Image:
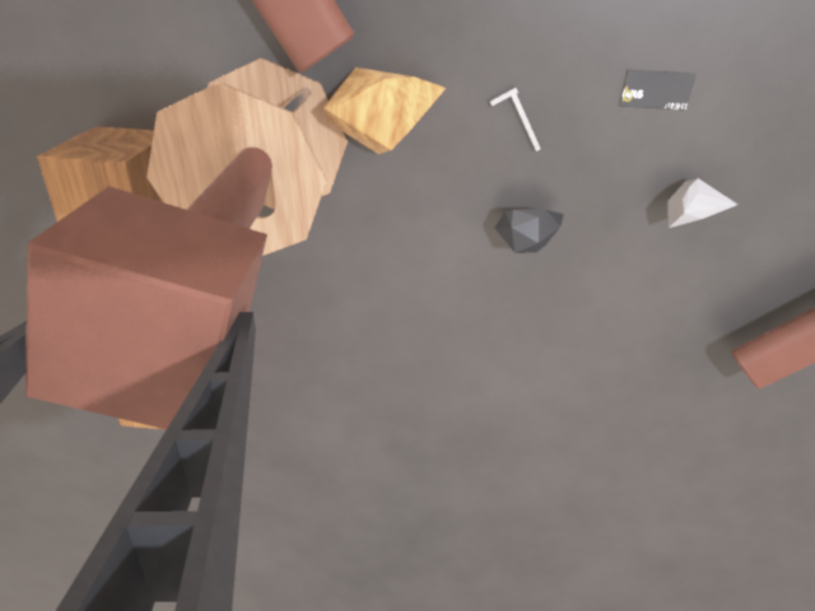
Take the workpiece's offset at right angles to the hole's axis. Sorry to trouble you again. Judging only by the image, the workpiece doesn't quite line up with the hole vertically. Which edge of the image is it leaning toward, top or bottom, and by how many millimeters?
Top, 3 mm
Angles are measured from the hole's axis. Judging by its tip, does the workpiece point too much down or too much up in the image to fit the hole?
down
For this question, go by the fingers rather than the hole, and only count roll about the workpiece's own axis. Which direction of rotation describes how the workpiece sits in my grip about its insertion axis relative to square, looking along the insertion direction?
Clockwise
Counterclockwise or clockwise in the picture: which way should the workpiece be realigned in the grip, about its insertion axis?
counterclockwise
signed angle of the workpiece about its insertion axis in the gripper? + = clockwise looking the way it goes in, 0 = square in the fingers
+19°
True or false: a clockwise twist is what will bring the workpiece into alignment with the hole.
False
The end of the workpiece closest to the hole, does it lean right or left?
It leans left.
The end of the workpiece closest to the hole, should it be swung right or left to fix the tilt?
It should be swung right.
